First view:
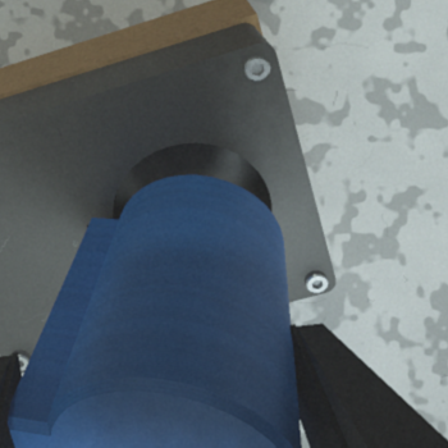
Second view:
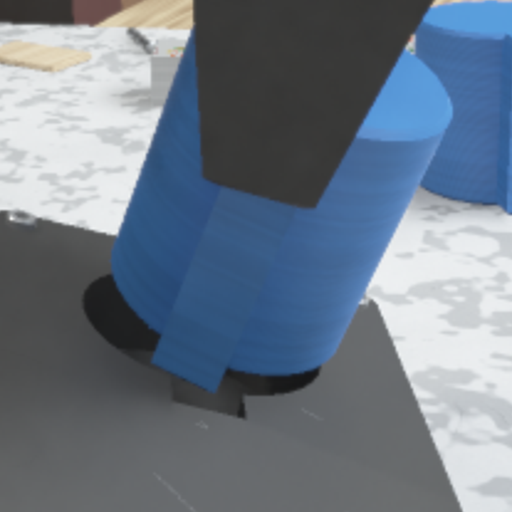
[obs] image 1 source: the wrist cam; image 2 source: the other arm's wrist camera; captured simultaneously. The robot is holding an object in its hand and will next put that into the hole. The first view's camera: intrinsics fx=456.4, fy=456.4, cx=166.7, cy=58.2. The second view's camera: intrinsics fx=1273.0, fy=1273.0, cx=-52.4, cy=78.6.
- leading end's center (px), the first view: (199, 238)
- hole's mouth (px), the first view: (192, 215)
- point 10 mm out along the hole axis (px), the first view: (195, 240)
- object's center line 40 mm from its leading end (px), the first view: (176, 414)
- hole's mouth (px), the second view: (200, 327)
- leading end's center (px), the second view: (223, 294)
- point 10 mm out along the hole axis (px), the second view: (214, 276)
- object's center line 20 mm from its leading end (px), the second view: (262, 202)
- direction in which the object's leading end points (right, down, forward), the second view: [-0.22, 0.84, 0.49]
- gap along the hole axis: 6.9 mm
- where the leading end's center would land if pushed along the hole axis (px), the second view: (213, 329)
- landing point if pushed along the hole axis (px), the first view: (197, 221)
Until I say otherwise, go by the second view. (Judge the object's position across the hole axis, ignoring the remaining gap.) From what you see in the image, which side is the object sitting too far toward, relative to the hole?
The right
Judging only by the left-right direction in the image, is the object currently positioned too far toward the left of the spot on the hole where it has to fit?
No
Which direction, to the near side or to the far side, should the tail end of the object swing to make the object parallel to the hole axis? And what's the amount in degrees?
far side, 11°
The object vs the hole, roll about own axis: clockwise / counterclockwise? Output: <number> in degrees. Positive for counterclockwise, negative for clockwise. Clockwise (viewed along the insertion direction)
-15
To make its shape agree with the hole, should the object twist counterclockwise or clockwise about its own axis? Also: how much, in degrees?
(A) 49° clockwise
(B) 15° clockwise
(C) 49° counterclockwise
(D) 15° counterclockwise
D
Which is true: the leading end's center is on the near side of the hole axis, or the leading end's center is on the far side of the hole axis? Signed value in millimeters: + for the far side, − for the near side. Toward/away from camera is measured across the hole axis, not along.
+1.1
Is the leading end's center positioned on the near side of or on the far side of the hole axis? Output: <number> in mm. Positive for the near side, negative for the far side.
-1.1
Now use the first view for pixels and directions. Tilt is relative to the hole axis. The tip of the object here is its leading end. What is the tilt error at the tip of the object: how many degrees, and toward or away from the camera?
6° toward the camera
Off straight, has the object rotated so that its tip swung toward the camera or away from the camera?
Toward the camera
